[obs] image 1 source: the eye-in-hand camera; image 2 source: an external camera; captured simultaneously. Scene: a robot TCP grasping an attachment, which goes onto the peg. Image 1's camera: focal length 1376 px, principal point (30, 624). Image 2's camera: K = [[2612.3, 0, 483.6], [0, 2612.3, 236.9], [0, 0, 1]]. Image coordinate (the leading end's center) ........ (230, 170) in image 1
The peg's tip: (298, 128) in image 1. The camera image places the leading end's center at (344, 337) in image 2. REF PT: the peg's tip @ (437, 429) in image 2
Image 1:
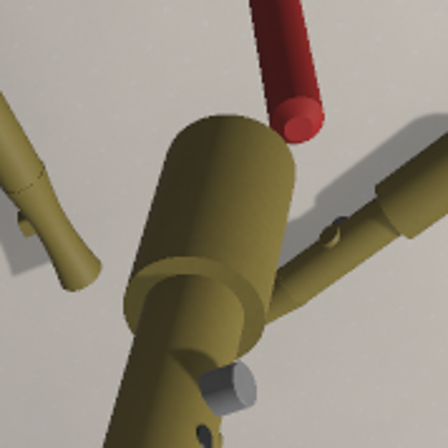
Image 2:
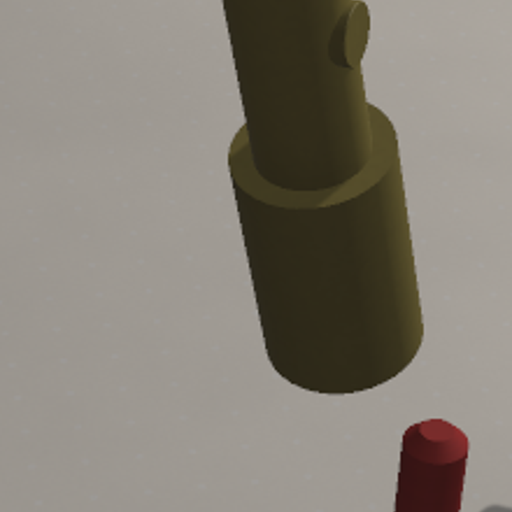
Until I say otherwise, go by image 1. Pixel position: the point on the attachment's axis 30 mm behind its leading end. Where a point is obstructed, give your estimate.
(177, 376)
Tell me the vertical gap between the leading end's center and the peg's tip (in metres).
0.0114 m
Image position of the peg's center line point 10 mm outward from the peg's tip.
(309, 186)
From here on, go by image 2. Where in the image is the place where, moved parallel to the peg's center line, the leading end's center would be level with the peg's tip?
(334, 440)
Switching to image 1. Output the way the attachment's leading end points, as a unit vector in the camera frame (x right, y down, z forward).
[0.24, -0.80, 0.55]
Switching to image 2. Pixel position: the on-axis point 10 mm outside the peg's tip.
(448, 341)
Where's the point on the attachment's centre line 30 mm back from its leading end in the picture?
(299, 69)
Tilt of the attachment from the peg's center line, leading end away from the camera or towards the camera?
Away
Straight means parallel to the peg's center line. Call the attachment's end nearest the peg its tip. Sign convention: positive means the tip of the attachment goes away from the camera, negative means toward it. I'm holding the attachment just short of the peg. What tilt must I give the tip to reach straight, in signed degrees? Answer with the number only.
-9
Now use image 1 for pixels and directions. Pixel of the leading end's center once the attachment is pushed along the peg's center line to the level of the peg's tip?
(221, 104)
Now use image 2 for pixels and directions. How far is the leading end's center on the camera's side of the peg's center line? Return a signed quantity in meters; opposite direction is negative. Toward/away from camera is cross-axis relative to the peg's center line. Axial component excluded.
0.0029
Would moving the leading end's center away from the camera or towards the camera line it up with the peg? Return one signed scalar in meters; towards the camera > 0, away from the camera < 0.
-0.0029
